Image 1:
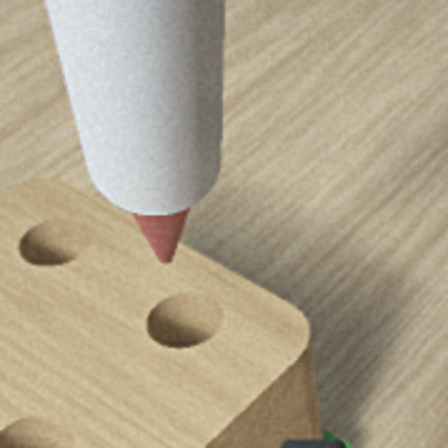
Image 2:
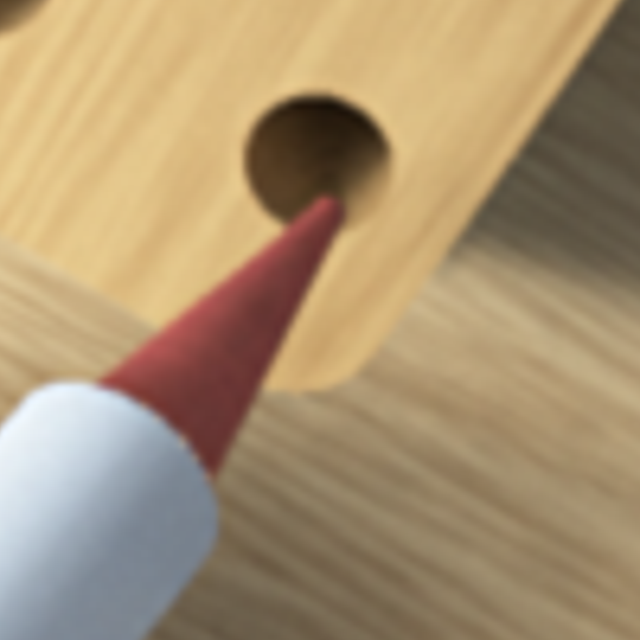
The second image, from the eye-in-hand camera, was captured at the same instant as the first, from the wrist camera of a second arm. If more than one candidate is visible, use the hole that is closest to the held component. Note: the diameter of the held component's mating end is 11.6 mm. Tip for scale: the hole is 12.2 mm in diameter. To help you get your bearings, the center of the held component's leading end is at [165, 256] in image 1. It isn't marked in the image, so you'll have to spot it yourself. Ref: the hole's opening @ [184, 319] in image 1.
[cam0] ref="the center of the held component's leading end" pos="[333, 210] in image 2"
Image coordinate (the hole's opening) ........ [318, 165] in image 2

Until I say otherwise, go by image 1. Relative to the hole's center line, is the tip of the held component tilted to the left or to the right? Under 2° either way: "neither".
left

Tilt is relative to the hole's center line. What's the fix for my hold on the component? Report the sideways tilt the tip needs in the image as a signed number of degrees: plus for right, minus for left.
3°

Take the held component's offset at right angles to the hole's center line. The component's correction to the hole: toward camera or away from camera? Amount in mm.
Toward camera, 2.4 mm.

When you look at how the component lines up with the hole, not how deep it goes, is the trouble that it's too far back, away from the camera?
Yes

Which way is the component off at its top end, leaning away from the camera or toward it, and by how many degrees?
Toward the camera, 26°
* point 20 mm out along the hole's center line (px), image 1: [159, 225]
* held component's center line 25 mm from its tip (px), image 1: [157, 183]
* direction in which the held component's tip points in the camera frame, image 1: [-0.20, 0.29, 0.94]
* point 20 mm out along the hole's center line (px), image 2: [296, 271]
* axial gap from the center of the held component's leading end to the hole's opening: 11.7 mm
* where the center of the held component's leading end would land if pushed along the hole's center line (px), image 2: [344, 151]
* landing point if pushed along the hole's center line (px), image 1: [180, 309]

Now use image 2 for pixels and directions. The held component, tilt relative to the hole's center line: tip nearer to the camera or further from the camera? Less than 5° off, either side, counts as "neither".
nearer

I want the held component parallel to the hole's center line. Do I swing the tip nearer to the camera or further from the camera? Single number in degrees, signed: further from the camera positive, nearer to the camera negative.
18
